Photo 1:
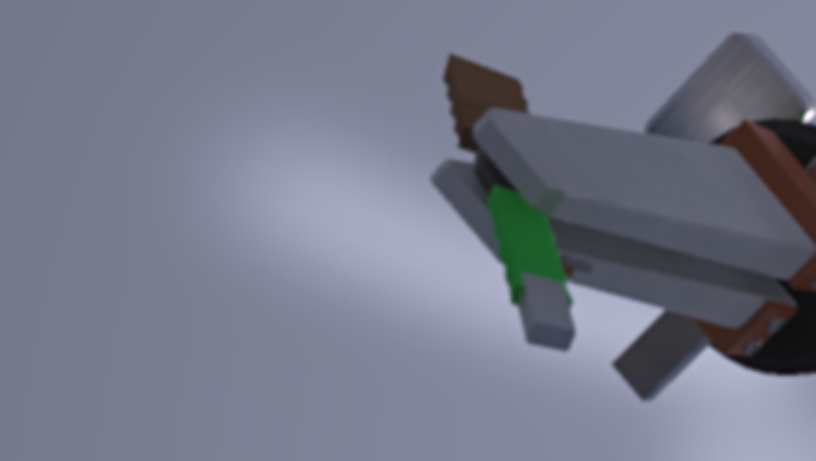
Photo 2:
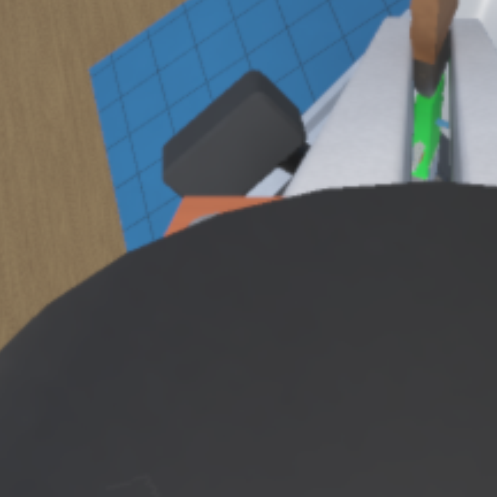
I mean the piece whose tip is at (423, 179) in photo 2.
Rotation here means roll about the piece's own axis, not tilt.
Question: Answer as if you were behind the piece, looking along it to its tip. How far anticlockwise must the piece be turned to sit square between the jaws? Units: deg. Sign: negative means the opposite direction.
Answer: +19
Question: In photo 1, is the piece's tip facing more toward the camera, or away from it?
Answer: toward
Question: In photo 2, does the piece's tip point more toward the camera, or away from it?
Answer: away
